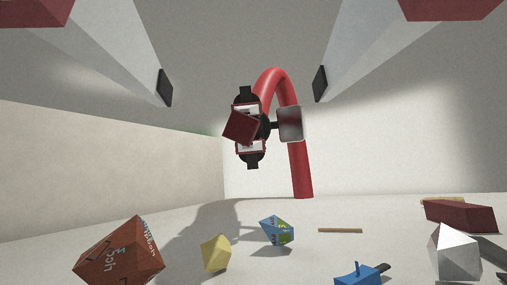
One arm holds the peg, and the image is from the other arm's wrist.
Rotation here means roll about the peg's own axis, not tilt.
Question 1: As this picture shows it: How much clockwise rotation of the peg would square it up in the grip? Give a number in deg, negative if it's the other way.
-28
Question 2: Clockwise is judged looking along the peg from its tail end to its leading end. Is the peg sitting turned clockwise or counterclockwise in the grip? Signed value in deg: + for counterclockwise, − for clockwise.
28
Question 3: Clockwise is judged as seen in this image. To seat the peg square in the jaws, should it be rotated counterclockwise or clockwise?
counterclockwise
